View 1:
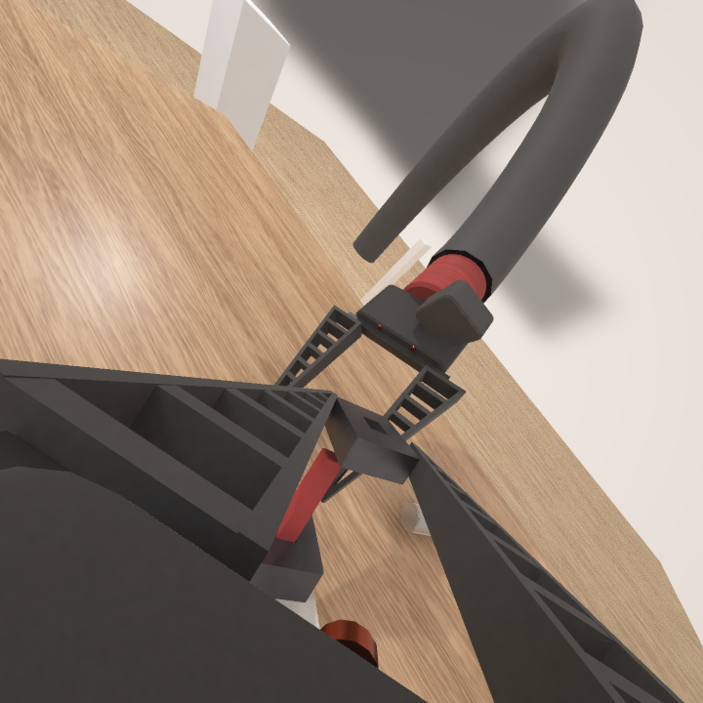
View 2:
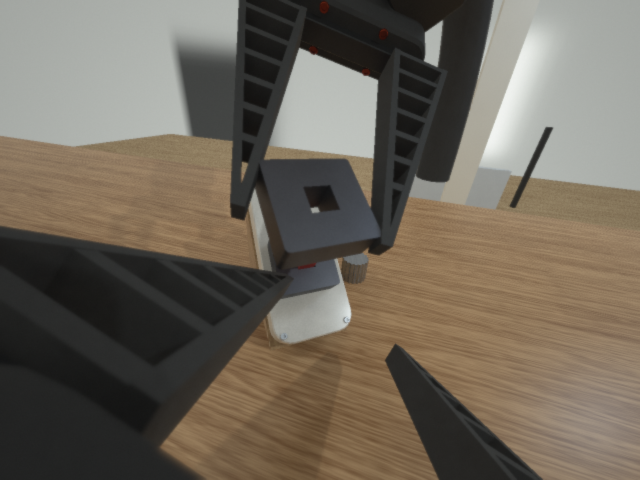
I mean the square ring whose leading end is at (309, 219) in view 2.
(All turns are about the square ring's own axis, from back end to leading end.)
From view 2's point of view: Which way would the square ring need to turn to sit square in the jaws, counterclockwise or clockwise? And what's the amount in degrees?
Clockwise, 26 degrees
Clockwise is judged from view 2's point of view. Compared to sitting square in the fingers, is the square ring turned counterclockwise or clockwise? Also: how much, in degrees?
Counterclockwise, 26 degrees
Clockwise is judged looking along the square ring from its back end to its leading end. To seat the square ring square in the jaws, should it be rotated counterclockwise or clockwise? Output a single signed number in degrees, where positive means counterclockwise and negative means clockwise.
-26
